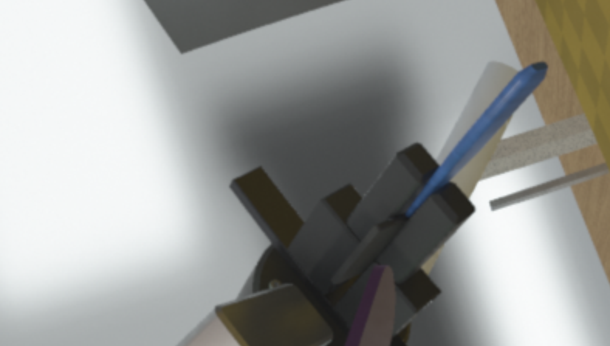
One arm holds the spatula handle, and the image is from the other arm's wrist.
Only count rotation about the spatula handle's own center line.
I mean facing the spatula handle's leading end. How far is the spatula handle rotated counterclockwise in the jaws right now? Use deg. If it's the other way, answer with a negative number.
-8.3
